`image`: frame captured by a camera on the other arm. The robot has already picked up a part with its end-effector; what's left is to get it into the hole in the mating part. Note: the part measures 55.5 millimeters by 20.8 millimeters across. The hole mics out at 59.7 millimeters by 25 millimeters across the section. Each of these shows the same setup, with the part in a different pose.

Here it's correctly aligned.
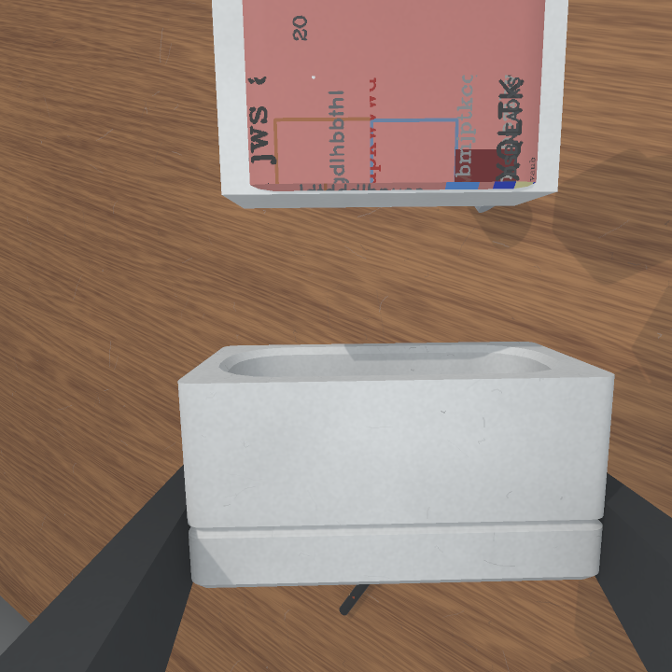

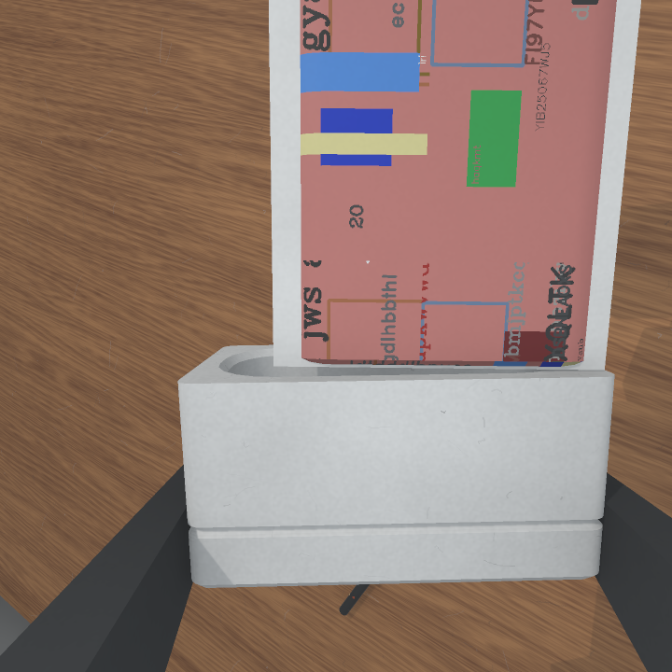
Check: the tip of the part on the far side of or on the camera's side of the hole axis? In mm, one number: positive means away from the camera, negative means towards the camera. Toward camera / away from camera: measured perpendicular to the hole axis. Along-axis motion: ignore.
-2.1

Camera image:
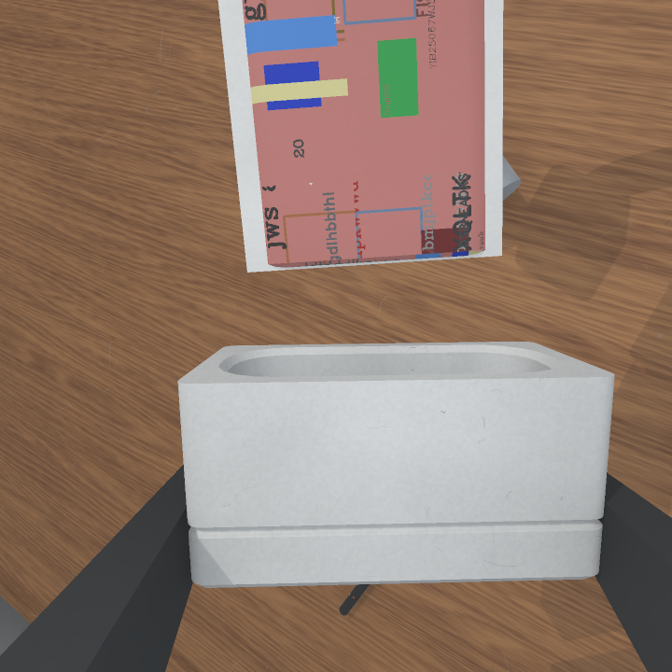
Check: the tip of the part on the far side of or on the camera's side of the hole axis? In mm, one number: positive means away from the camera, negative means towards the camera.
23.0

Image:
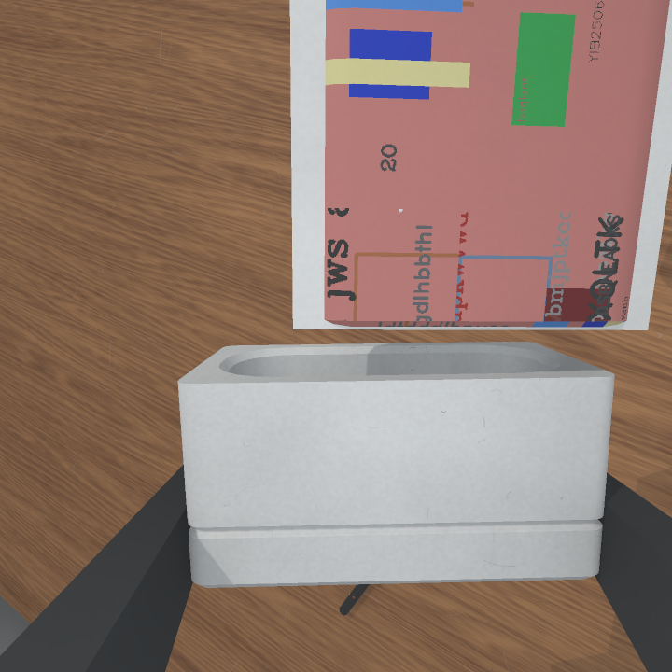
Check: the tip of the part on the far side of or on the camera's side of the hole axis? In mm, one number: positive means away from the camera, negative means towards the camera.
-6.8

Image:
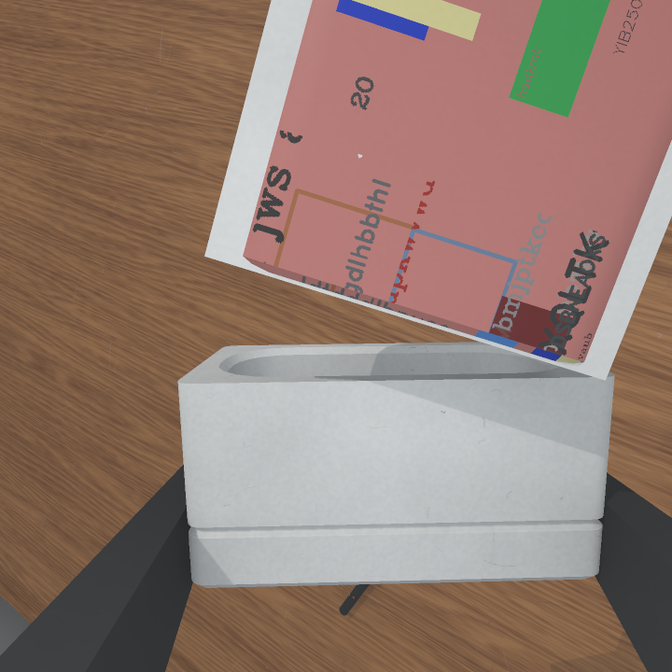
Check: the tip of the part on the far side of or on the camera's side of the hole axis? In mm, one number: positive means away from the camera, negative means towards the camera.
-18.6

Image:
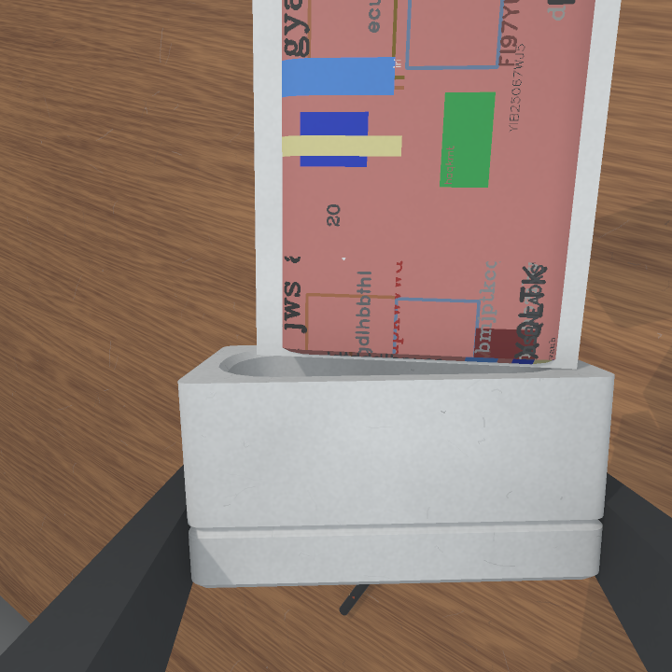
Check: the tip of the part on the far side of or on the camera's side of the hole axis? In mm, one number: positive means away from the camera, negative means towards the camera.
0.7

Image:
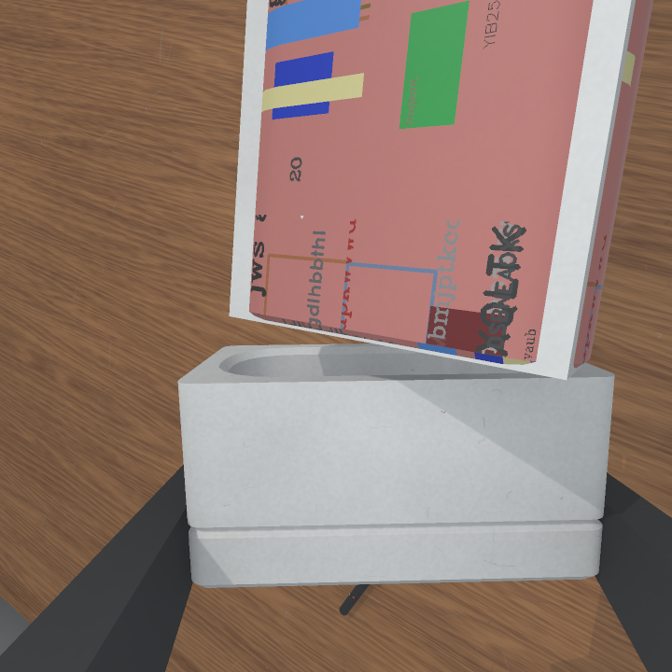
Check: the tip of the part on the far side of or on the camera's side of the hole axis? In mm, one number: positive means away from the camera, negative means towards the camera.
-13.9

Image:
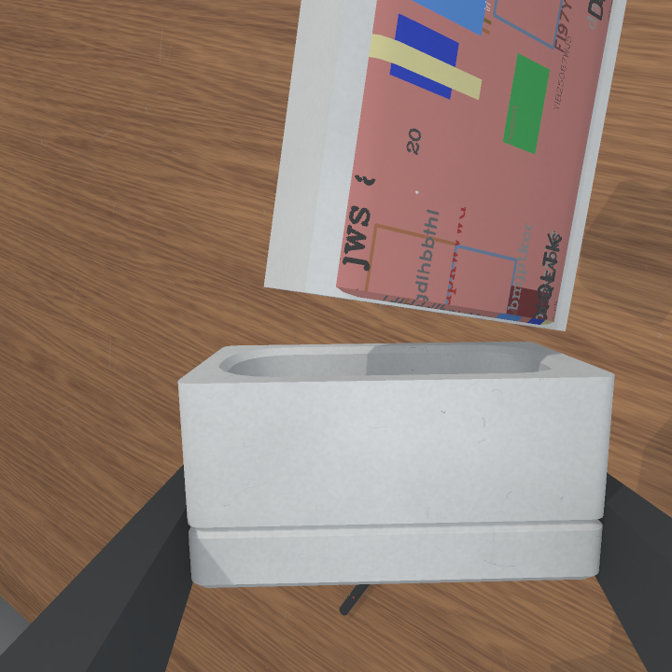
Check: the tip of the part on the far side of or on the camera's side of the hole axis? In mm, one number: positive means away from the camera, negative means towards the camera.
-1.3
